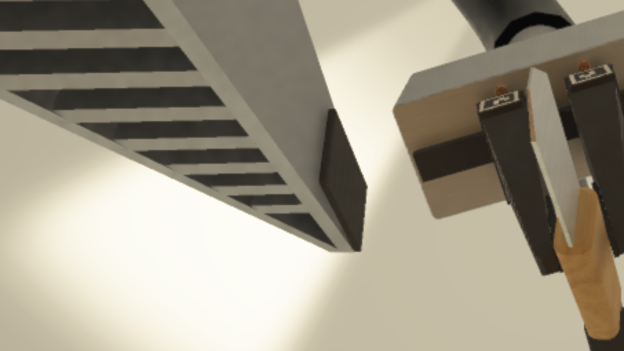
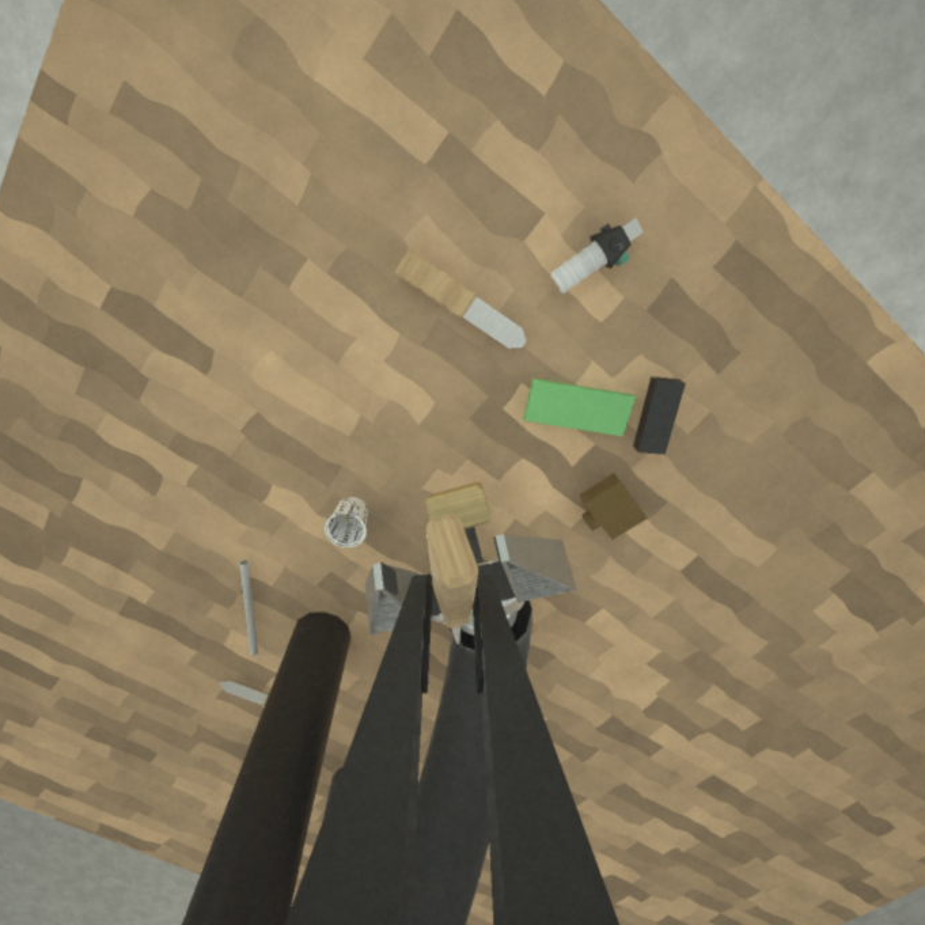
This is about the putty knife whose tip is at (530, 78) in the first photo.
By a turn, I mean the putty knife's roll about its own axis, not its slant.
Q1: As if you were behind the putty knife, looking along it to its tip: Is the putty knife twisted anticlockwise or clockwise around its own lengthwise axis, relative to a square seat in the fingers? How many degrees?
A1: Anticlockwise, 18 degrees
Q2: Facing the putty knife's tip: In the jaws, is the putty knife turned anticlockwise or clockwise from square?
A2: Clockwise
